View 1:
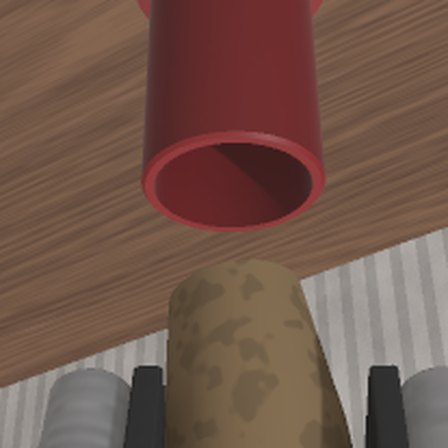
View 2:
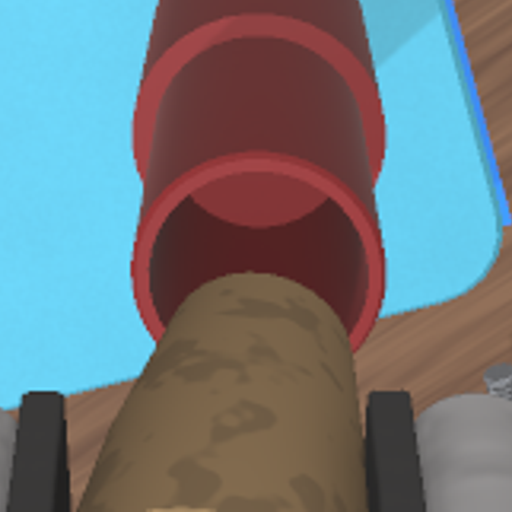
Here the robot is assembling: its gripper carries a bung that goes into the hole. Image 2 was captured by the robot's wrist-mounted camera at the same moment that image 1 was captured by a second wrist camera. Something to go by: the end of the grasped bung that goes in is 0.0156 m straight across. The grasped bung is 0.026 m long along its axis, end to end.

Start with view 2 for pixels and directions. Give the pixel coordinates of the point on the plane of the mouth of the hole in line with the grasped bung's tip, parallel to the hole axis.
x=258, y=276
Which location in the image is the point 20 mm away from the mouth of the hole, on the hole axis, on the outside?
x=258, y=432
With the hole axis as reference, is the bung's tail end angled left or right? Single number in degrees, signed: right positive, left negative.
-7
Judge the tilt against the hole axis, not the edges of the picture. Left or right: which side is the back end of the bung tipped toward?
Left
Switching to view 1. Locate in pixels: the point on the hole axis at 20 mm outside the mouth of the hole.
x=236, y=387
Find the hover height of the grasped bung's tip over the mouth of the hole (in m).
0.012
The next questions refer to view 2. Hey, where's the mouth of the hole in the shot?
x=258, y=276
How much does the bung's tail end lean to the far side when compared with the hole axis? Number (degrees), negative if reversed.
4
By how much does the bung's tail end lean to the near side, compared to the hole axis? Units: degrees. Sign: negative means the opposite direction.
-4
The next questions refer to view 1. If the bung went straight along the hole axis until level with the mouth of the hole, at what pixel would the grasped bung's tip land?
x=233, y=187
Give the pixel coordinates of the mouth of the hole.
x=233, y=187
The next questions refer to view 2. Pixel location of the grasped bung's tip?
x=258, y=359
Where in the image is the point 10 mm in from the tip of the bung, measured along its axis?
x=238, y=456
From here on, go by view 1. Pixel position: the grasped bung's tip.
x=235, y=297
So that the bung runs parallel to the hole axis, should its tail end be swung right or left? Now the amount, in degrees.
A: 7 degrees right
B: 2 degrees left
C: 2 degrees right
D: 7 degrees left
D
